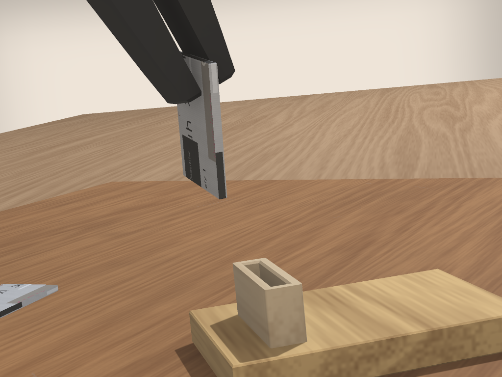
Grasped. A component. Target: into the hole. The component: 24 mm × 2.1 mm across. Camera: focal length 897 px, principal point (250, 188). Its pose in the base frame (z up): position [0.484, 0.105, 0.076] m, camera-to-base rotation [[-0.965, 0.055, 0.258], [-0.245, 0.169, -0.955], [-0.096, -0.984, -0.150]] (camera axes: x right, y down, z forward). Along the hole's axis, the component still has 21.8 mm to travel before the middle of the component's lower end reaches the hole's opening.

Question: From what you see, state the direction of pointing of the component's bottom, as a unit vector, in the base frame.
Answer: [0.07, -0.14, -0.99]
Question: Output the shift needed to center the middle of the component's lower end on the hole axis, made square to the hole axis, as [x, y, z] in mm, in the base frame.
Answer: [-13.8, 1.9, 0.0]
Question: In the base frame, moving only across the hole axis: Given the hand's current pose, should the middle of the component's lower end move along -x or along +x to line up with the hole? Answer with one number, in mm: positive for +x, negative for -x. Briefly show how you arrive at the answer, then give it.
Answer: Move right ≈ 12.7 mm, along [-0.96, -0.28, 0.00]
Move to the far side ≈ -5.7 mm, along [0.28, -0.96, 0.00]
x: 12.7 × -0.96 + -5.7 × 0.28 = -13.8 mm
Final answer: -13.8
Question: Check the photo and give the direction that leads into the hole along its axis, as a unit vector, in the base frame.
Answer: [0.00, 0.00, -1.00]
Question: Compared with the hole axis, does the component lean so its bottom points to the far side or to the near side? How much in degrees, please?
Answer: far side, 9°
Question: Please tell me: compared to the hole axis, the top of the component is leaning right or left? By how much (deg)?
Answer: right, 1°
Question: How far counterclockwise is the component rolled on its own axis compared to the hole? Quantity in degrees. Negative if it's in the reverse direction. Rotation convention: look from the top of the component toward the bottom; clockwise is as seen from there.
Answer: 9
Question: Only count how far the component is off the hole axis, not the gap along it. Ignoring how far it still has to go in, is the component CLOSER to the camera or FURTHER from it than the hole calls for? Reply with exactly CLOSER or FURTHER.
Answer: FURTHER
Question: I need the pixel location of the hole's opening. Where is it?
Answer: (265, 272)
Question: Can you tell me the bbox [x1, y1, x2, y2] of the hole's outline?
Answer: [243, 261, 288, 285]
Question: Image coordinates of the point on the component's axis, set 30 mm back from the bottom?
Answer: (194, 65)
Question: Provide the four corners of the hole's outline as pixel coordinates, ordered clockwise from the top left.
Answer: (243, 263), (258, 261), (288, 283), (272, 285)
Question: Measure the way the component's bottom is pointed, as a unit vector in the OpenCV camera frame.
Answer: [0.06, 0.95, 0.30]
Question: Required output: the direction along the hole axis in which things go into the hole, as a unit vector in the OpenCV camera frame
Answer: [0.10, 0.98, 0.15]
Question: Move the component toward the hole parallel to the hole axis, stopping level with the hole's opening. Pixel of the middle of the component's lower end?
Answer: (213, 272)
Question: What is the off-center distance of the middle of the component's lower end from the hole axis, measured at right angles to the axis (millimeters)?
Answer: 13.9 mm
